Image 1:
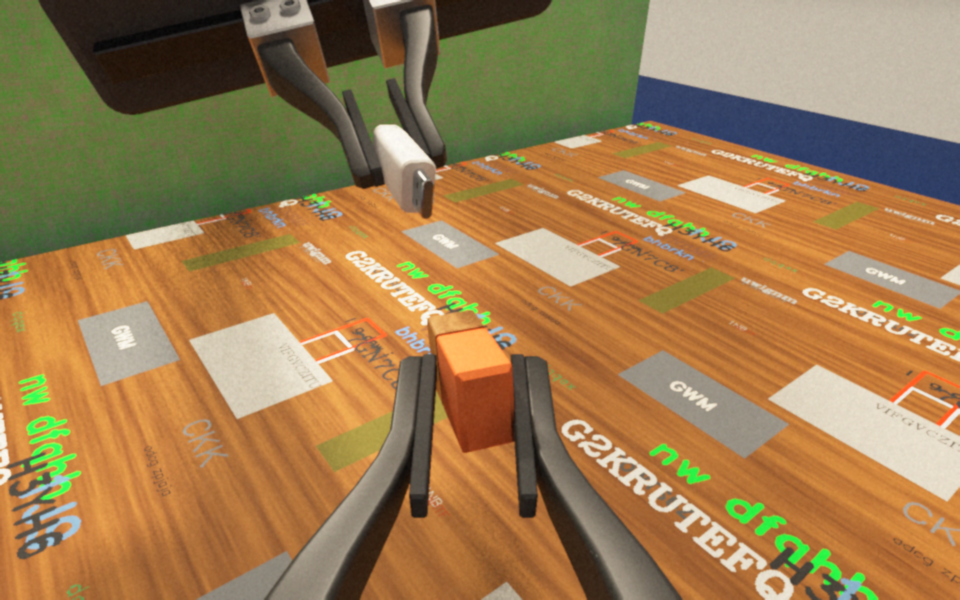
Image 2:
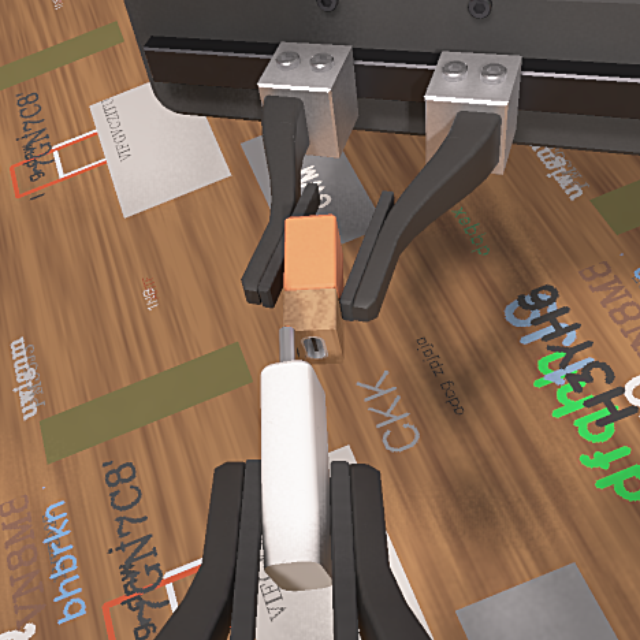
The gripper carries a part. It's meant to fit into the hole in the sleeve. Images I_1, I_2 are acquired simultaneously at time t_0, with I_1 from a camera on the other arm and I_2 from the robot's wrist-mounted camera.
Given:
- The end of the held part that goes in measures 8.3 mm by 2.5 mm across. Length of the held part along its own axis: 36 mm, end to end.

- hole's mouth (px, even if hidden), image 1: [453, 348]
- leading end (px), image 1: [427, 199]
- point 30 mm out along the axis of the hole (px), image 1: [424, 295]
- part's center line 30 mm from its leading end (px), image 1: [392, 154]
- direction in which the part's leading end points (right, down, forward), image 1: [0.33, 0.48, -0.81]
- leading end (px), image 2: [292, 341]
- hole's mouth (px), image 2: [314, 348]
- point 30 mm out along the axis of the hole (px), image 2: [313, 510]
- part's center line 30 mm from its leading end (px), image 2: [298, 534]
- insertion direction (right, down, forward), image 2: [0.02, -0.93, 0.37]
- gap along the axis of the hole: 11.1 mm
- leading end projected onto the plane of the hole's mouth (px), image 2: [293, 274]
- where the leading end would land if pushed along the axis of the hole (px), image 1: [439, 212]
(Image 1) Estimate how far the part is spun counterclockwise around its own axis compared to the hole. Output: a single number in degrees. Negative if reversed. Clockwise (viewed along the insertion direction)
7
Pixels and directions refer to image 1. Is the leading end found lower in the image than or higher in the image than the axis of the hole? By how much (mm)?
higher, 27.4 mm
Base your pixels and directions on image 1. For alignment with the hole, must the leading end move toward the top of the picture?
no
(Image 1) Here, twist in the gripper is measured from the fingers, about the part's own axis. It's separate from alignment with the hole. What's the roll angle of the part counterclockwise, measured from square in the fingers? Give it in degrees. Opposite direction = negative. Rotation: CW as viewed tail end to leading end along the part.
16
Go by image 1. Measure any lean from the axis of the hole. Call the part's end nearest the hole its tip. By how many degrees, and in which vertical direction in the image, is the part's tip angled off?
9° down
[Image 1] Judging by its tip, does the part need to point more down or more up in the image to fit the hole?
up
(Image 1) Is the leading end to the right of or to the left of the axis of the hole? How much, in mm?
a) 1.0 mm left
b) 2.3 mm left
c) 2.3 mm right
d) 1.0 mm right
b
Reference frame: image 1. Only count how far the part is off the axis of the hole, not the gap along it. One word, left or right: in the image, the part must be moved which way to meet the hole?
right
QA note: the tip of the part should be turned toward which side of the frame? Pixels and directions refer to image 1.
Left
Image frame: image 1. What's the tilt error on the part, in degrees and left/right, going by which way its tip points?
5° right
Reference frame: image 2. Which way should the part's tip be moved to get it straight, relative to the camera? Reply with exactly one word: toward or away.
toward
